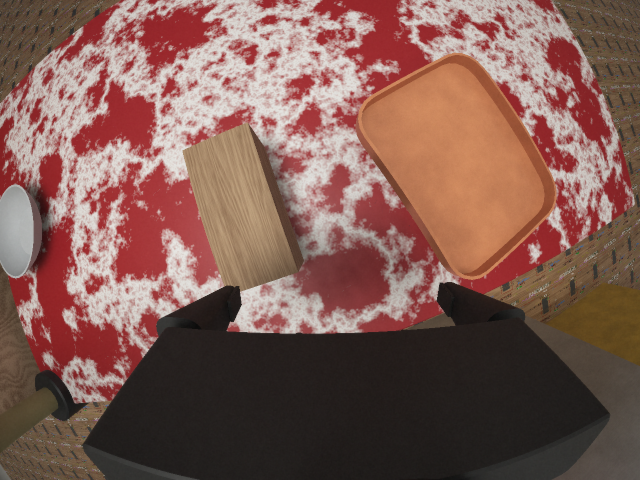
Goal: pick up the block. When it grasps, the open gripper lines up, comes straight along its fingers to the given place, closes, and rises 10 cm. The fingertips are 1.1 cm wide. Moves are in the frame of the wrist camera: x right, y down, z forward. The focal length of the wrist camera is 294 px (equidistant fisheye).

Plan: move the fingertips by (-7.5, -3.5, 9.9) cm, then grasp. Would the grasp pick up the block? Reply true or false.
true

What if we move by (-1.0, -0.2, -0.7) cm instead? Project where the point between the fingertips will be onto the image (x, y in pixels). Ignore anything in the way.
(321, 295)

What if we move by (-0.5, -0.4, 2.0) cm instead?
(330, 281)

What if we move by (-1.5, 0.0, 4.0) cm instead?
(313, 283)

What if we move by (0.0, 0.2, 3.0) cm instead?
(337, 289)
